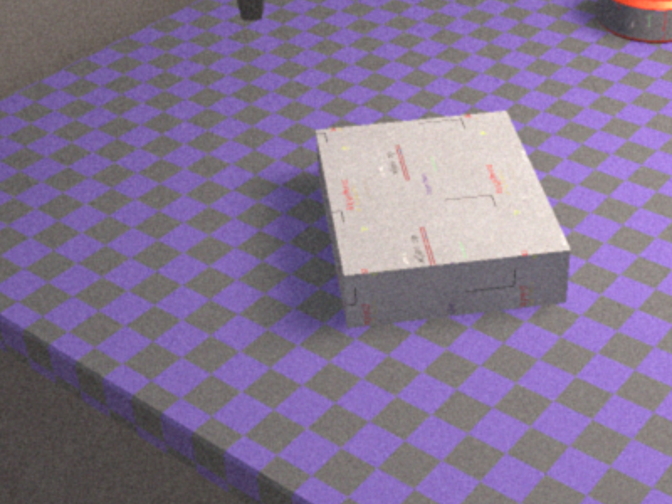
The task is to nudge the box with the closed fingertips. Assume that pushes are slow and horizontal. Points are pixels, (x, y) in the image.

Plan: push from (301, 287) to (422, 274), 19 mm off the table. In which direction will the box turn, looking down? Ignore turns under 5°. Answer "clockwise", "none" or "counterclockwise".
counterclockwise
